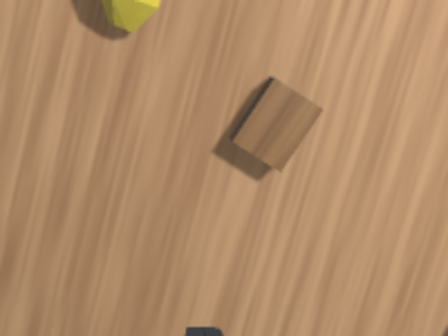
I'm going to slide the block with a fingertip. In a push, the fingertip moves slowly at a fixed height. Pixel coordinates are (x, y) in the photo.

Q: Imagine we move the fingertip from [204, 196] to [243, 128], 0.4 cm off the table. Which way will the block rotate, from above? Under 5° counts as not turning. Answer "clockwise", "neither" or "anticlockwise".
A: clockwise

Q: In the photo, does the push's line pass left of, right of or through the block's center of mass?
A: Left of it
